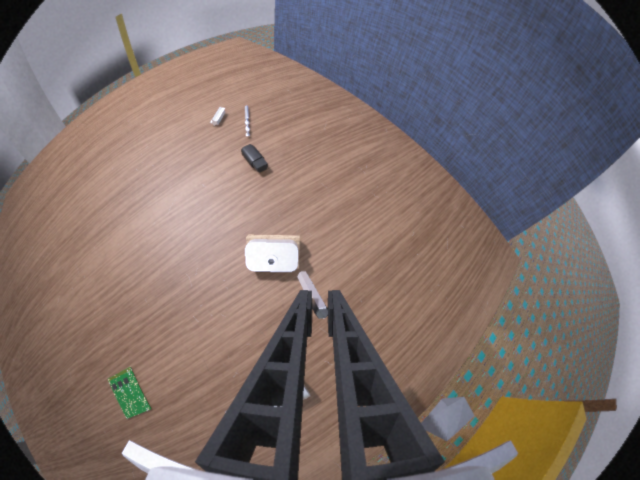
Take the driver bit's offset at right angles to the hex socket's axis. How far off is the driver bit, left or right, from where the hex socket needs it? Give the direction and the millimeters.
28.2 mm right
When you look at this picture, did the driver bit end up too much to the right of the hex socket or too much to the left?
right
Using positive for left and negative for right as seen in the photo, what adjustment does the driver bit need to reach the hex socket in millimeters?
+28.2 mm
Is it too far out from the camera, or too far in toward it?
Too far in toward the camera, 23.0 mm.
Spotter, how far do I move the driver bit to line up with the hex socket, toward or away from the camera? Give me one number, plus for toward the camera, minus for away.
-23.0 mm
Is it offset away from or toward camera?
Toward
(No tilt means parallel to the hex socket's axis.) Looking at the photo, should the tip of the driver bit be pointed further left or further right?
It should be pointed further right.
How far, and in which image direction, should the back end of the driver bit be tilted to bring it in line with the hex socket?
9° to the left
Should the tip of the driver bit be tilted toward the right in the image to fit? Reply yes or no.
yes
